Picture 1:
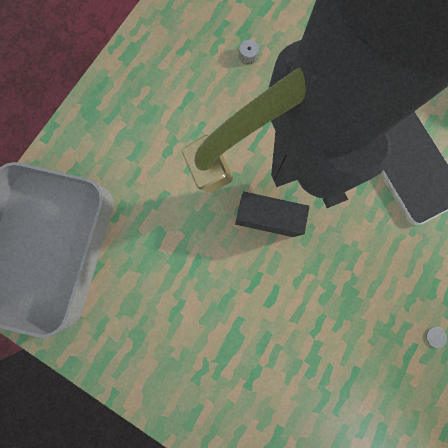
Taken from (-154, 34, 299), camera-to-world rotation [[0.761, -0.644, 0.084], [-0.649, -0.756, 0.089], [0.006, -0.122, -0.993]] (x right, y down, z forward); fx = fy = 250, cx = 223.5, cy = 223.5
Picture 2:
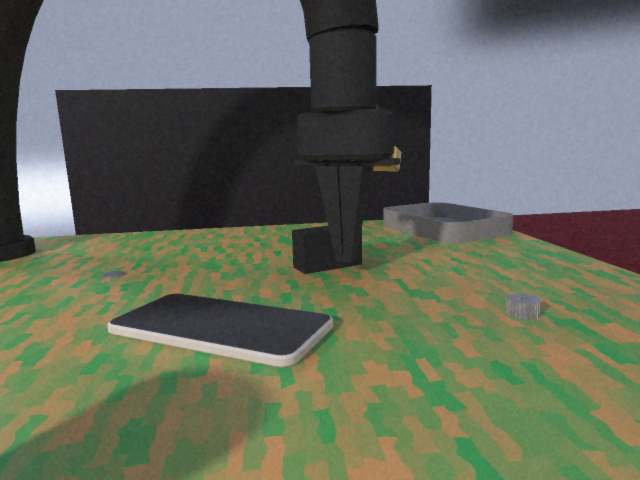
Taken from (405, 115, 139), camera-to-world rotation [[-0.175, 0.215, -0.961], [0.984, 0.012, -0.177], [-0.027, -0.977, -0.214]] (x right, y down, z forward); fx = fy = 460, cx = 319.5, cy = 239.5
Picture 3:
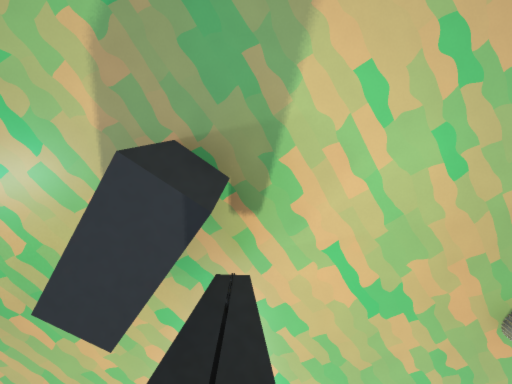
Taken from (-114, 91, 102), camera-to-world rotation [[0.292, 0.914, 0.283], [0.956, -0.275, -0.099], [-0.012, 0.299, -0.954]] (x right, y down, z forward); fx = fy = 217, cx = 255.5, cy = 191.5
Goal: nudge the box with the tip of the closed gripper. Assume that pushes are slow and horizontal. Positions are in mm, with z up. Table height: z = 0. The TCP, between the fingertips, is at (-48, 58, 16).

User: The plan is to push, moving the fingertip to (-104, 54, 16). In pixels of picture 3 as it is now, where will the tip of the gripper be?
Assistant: (179, 177)

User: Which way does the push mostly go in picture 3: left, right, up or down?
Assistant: up

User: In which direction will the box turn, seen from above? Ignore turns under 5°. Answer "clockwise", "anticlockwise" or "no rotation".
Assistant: anticlockwise

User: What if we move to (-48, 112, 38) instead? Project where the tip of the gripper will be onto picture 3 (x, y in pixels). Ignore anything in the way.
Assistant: (366, 291)

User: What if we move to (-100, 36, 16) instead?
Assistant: (145, 198)
